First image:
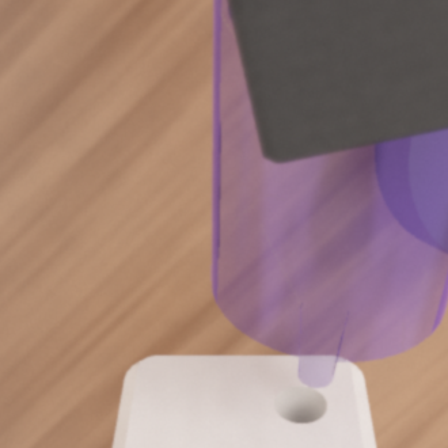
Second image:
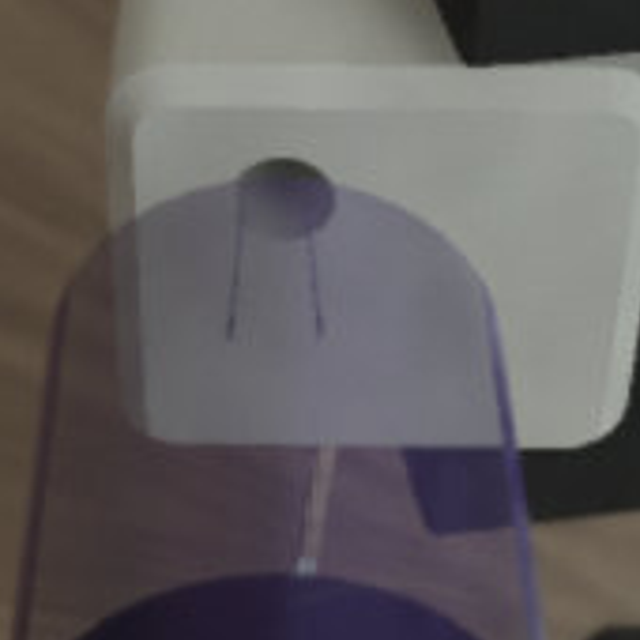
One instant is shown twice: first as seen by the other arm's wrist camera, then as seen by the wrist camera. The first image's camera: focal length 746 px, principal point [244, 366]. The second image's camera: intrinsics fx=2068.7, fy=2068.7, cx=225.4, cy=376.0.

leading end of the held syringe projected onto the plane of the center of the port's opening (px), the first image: [313, 402]
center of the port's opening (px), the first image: [300, 404]
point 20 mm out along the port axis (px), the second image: [277, 446]
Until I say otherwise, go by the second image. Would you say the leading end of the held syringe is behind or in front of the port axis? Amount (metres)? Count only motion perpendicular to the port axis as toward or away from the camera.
0.0014 m in front
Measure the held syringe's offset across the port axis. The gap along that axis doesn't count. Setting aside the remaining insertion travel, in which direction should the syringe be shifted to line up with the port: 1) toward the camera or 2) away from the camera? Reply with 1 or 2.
2
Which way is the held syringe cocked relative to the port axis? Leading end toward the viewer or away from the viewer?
away
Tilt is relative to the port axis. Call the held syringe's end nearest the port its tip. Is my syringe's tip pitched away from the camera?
Yes.
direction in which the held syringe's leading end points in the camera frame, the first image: [-0.03, 0.73, 0.68]
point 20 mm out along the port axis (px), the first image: [311, 251]
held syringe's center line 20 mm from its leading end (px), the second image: [275, 471]
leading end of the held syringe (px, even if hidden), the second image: [274, 223]
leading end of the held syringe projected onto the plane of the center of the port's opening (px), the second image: [275, 180]
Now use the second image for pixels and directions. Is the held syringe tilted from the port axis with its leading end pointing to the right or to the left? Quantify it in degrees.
1 degree left
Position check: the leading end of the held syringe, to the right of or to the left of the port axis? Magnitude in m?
0.0004 m left
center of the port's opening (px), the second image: [282, 200]
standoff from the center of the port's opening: 0.0040 m
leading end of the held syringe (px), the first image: [315, 375]
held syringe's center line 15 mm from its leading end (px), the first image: [331, 260]
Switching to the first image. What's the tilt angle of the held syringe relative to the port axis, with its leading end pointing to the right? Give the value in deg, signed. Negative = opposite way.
-2
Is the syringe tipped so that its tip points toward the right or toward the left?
Its tip points toward the left.
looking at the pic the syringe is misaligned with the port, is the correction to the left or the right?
to the left
